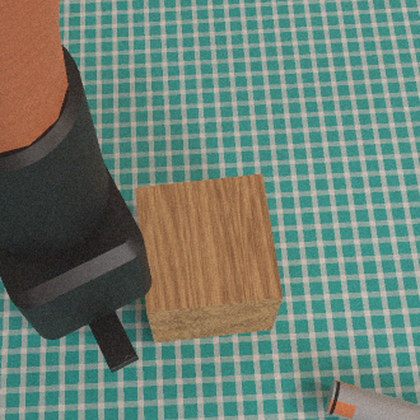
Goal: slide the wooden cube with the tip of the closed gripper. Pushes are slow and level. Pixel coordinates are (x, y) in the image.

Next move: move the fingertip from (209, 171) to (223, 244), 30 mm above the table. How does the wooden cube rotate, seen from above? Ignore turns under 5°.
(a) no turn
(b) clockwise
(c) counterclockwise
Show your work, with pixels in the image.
In the image, it goes mostly down.
The center of mass is at (206, 261).
The push's line passes right of the center of mass.
Pushing down, right of the center of mass, turns it clockwise.
Answer: b
